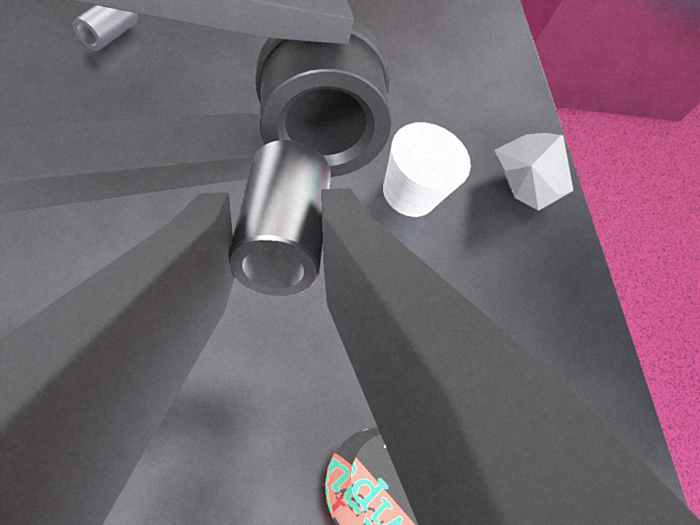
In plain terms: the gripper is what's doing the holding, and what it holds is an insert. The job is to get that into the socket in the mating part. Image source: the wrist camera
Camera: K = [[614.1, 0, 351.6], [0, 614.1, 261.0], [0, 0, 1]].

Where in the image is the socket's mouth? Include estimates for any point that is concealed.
(326, 128)
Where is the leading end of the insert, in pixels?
(290, 172)
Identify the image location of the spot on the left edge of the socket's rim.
(285, 129)
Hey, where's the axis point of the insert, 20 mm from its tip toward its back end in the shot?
(280, 230)
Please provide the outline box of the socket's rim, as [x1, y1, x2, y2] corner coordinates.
[285, 93, 366, 160]
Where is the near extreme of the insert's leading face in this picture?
(288, 140)
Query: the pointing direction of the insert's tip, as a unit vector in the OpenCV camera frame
[0.05, -0.75, 0.65]
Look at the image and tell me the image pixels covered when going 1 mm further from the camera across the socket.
3.3
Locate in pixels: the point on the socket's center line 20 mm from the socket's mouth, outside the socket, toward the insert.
(330, 182)
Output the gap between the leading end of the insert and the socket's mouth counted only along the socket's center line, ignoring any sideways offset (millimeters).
7.9 mm
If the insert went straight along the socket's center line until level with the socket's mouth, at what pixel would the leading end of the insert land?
(290, 151)
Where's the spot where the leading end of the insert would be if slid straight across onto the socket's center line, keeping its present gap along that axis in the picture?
(327, 148)
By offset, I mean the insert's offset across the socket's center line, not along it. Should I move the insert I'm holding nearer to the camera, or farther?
I should move it nearer.
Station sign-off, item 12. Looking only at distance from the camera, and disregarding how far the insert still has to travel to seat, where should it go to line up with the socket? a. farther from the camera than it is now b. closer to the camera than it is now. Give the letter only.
b
